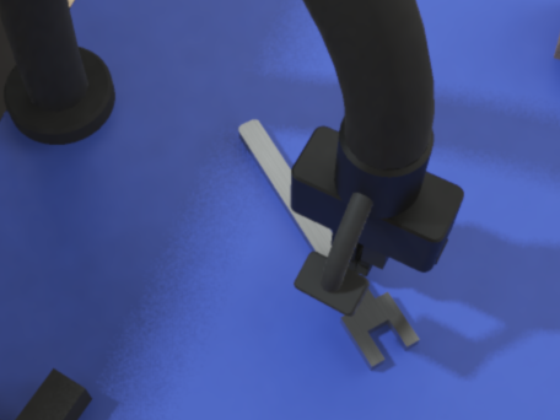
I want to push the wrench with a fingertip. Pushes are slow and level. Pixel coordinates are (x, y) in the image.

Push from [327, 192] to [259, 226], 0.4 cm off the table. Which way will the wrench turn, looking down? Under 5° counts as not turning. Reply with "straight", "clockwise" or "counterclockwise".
counterclockwise
